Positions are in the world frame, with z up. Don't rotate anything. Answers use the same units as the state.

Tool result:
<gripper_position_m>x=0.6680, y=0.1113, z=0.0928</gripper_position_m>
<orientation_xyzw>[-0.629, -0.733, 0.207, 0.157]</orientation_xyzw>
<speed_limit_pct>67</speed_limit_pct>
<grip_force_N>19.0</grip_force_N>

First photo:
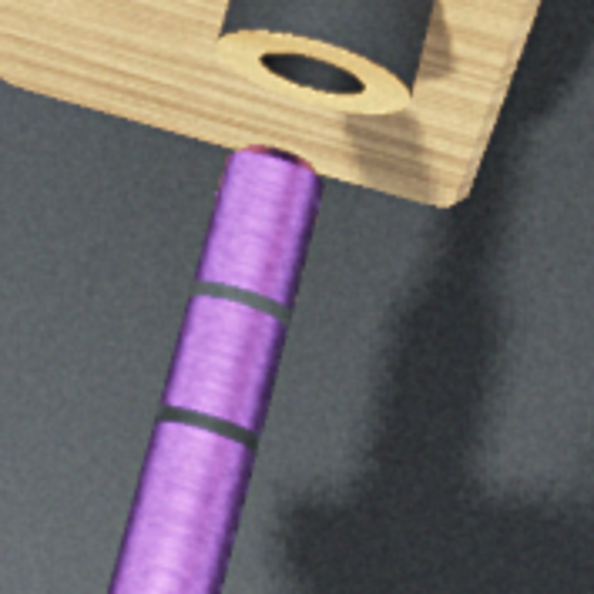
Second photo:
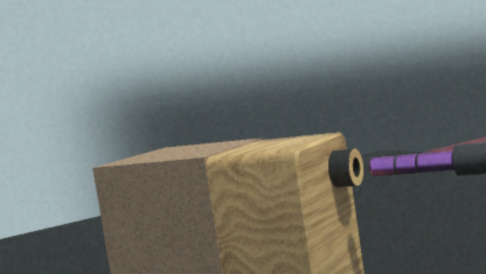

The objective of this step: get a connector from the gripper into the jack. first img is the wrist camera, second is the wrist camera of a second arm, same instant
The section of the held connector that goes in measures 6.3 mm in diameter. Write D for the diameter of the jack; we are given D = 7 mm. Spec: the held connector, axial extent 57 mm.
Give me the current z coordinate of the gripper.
0.0928 m
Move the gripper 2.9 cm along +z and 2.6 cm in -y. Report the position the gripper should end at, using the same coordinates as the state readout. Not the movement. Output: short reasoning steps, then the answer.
Now at x=0.6680, y=0.1113, z=0.0928
Move by x=0.0000, y=-0.0260, z=0.0290
x: 0.6680 + 0.0000 = 0.6680
y: 0.1113 - 0.0260 = 0.0853
z: 0.0928 + 0.0290 = 0.1218
Final answer: x=0.6680, y=0.0853, z=0.1218
